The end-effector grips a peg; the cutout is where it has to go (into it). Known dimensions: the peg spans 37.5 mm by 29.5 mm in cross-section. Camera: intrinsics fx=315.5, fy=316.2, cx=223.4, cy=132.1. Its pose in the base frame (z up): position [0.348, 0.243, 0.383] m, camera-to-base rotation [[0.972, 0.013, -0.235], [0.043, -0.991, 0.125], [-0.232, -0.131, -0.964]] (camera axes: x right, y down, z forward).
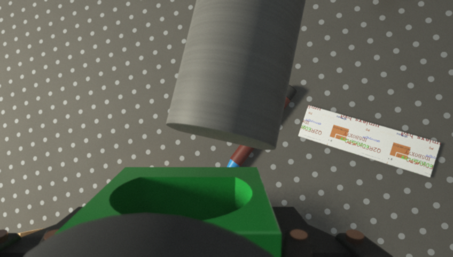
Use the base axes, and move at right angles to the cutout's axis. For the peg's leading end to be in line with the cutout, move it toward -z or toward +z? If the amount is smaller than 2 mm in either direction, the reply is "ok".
+z
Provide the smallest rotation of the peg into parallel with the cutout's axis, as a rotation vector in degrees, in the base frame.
[20, -3, 8]
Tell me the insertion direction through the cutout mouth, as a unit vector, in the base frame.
[-0.03, -0.95, -0.30]
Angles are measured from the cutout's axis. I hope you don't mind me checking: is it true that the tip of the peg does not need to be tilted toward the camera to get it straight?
Yes
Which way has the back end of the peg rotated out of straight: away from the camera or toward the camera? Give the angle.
Away from the camera, 17°
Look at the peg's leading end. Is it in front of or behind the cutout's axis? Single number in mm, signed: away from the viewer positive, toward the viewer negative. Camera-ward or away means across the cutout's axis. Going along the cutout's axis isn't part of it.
11.4
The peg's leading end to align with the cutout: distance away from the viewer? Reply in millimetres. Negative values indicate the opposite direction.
-11.4
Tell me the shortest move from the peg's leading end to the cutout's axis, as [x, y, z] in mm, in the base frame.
[-8.5, -4.2, 14.1]
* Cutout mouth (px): x=182, y=190
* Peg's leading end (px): x=220, y=137
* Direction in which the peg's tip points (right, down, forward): [-0.22, 0.97, -0.12]
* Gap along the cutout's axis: 14.3 mm
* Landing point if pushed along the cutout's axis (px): x=220, y=178
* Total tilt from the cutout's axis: 21 deg
